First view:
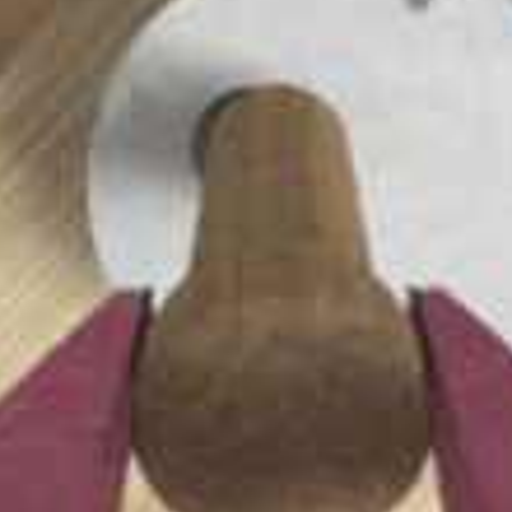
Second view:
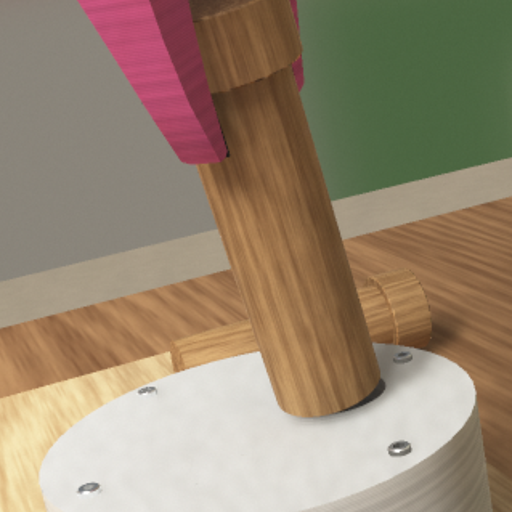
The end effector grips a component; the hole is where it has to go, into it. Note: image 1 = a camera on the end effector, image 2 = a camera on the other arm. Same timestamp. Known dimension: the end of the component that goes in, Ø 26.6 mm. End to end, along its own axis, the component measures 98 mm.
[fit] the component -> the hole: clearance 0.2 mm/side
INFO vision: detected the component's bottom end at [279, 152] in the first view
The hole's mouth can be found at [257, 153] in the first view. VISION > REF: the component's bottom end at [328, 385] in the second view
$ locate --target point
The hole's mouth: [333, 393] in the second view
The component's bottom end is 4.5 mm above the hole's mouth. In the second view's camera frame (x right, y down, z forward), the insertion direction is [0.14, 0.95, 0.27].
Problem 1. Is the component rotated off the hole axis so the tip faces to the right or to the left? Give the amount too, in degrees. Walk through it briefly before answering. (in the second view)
Tip at [328, 385]
50 mm back along its center line: [271, 205]
If it were straight, that would be at [293, 189]
The difference has a component of 24.0 px to the left
At about 4.32 px/mm, that's 24.0 / 4.32 = 5.6 mm
Its rear end leans asin(5.6 / 50) = 6° that way, so its tip points to the right
So: 6 degrees right
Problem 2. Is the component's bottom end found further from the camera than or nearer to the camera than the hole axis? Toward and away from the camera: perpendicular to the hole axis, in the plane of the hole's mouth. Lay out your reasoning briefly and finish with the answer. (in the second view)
The second view: tip at [328, 385], hole at [333, 393]
The first view: tip at [279, 152], hole at [257, 153]
Let g be the gap along the axis, d the offset away from the second view's camera, and s the offset to the right in the second view
s ≈ -0.8 mm
In the second view it looks 2.2 mm out along the axis: 0.93 g + 0.36 d = 2.2
In the first view it looks -2.7 mm out along the axis: 0.37 g + 0.84 d - 0.4 s = -2.7
Solving: g = 4.5 mm, d = -5.6 mm
So: Nearer
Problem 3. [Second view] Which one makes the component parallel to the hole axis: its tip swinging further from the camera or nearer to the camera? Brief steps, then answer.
If it were straight, the component would be seen about 69° from end-on
It's seen about 60° from end-on
Its rear end leans 69 - 60 = 9° nearer to the camera, so its tip points further from the camera
So: Nearer
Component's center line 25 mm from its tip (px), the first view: [280, 199]
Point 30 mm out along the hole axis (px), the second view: [313, 281]
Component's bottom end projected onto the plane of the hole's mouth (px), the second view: [331, 402]
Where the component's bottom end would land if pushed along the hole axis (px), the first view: [284, 145]
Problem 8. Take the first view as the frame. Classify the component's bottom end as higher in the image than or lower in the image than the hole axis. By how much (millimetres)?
2.1 mm higher
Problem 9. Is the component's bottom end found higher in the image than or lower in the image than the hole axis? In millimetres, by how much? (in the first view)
2.1 mm higher
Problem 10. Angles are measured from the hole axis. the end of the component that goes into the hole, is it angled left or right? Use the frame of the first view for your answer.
left
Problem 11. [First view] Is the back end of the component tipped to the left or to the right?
right
